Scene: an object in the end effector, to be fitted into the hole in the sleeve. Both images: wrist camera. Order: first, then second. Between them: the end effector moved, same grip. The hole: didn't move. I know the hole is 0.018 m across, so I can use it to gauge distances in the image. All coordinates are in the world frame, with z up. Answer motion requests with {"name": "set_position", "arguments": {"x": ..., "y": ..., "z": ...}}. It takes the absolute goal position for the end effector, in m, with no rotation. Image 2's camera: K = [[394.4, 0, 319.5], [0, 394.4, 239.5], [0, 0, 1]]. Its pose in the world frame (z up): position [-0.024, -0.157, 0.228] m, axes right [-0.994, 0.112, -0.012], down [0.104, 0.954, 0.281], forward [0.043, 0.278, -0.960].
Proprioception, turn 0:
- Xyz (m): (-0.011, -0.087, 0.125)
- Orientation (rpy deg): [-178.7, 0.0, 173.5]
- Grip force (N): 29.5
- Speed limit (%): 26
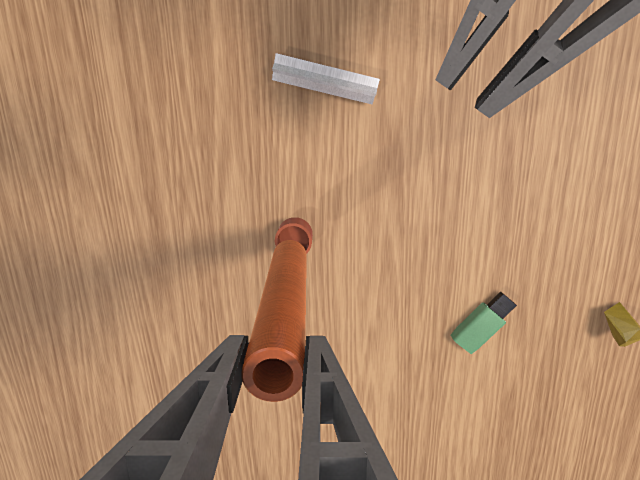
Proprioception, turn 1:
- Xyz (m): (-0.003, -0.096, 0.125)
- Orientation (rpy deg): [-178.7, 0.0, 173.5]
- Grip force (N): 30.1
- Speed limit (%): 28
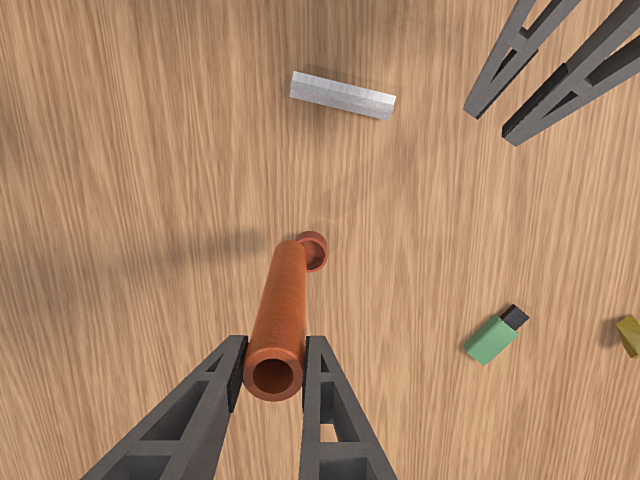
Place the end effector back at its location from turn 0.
{"name": "set_position", "arguments": {"x": -0.011, "y": -0.087, "z": 0.125}}
